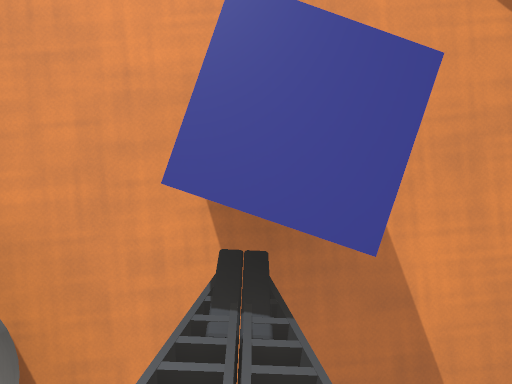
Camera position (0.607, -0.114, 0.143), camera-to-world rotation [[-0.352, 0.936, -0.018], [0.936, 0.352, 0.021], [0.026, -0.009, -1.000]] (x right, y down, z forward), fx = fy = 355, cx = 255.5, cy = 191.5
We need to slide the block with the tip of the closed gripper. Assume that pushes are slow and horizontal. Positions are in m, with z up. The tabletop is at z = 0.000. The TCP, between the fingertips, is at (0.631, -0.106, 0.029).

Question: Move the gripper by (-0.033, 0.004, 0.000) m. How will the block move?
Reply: It slides, and turns counterclockwise by about 20° (seen from above).

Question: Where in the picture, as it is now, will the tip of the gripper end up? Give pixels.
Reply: (289, 181)

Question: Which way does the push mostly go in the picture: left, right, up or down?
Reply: up

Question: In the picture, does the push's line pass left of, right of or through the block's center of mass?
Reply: Right of it

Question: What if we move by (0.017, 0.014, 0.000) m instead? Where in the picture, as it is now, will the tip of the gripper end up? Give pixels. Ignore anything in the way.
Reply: (264, 340)
